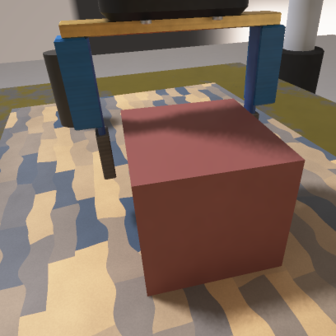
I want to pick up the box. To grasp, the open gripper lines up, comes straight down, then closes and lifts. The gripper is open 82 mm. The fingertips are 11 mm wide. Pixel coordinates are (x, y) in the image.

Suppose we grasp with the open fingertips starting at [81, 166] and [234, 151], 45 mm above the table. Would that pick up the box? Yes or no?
No
